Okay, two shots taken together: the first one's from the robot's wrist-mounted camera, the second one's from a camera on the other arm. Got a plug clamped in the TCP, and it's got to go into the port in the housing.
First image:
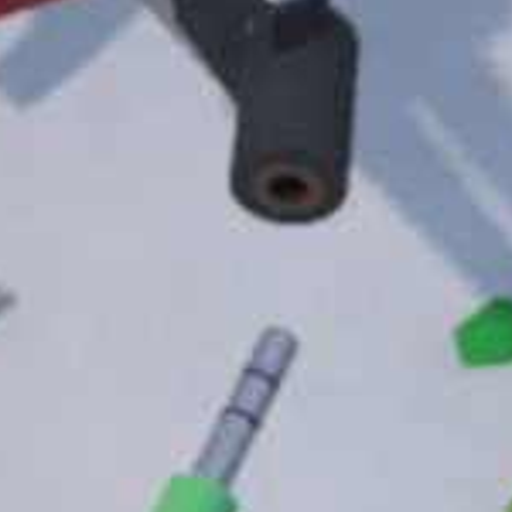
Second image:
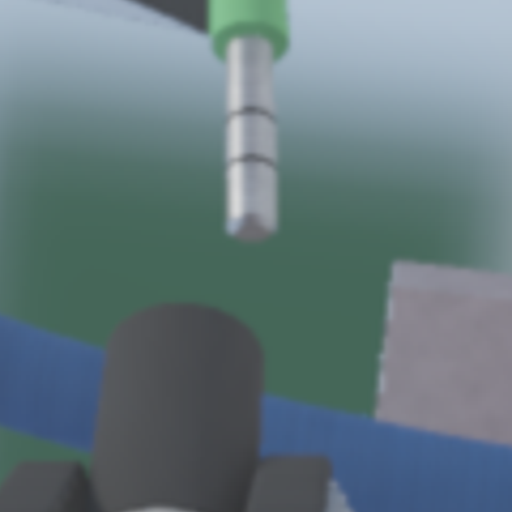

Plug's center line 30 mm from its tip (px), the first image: [204, 494]
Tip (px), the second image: [251, 232]
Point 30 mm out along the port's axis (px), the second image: [199, 195]
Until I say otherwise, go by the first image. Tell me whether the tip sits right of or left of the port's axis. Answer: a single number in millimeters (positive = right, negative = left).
+1
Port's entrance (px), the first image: [288, 188]
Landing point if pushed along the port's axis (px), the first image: [294, 218]
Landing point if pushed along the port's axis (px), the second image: [245, 360]
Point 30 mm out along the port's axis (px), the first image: [272, 346]
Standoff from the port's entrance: 23 mm
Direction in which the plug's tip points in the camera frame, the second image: [0.03, 0.88, -0.47]
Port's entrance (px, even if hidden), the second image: [185, 357]
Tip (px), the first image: [282, 335]
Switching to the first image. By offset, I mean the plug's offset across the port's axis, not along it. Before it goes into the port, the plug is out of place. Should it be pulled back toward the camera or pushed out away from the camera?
Pulled back
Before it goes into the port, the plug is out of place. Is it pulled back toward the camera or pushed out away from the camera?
Pushed out
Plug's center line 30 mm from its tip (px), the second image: [250, 45]
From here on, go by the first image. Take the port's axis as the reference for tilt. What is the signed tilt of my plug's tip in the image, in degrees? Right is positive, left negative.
17.6°
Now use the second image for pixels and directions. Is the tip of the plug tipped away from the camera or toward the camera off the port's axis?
Away
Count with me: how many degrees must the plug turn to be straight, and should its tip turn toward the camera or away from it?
17.3 degrees, toward the camera.
